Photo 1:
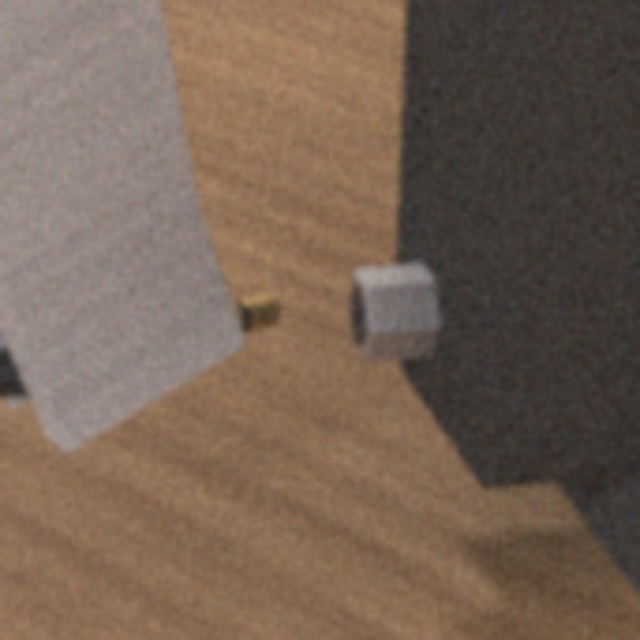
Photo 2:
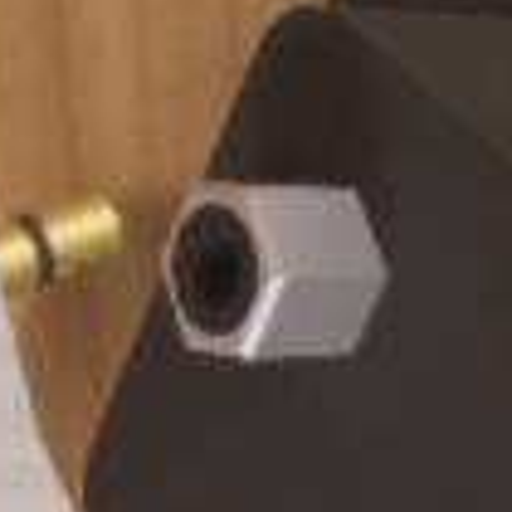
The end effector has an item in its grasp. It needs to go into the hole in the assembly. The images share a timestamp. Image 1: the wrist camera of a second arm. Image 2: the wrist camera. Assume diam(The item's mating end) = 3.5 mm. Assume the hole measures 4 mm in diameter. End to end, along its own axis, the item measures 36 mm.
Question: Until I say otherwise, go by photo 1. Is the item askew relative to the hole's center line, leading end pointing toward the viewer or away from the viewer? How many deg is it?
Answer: Away, 20.1°
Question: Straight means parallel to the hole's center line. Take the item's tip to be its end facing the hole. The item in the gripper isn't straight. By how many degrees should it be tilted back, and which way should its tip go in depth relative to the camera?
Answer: 20.1°, tip toward the camera
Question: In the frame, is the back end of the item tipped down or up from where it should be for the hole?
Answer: down
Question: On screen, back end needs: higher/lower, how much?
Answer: Higher, 7.5°
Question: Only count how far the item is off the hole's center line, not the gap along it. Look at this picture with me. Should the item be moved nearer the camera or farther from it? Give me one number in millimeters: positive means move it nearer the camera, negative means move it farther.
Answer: +2.9 mm
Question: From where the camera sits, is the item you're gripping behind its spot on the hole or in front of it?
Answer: Behind
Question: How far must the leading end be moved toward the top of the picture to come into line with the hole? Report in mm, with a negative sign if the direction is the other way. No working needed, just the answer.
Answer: -1.3
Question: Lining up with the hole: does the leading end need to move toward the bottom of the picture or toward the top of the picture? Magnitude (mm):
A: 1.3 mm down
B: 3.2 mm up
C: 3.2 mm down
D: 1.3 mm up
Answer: A
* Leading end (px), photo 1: (275, 309)
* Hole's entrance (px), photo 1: (358, 315)
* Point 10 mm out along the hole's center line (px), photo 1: (267, 322)
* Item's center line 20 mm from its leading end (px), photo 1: (117, 347)
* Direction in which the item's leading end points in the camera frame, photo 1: [0.82, -0.22, 0.53]
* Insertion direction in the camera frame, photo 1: [0.97, -0.09, 0.22]
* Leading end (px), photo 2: (109, 220)
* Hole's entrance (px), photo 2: (214, 269)
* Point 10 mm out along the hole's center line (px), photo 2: (62, 272)
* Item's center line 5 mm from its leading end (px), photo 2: (23, 252)
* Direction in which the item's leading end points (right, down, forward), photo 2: [0.88, -0.25, 0.40]
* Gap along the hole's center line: 8.4 mm
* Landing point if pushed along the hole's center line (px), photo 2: (236, 220)
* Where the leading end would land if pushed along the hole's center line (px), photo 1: (350, 303)
